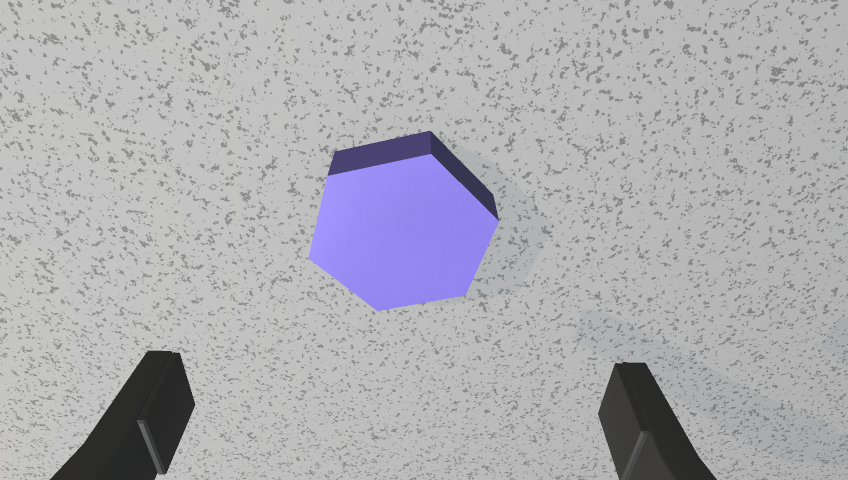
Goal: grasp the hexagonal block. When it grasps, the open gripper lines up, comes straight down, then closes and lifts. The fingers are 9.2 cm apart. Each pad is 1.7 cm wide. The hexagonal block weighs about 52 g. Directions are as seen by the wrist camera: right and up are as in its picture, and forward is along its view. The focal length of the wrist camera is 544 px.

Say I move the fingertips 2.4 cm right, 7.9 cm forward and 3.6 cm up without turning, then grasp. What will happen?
A finger hits the hexagonal block on the way in.

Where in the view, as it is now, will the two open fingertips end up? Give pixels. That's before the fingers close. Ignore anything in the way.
(347, 223) and (597, 231)

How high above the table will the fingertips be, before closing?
0.9 cm

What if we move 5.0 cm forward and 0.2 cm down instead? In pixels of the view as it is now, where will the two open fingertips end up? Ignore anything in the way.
(258, 343) and (552, 351)

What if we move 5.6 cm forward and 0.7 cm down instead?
(263, 356) and (548, 363)

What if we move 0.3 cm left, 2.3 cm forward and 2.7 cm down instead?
(217, 457) and (566, 464)

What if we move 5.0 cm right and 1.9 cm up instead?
(415, 291) and (827, 303)

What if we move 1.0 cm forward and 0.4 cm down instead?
(207, 383) and (591, 392)

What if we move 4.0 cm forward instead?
(248, 343) and (560, 351)

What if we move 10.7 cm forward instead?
(300, 312) and (520, 318)
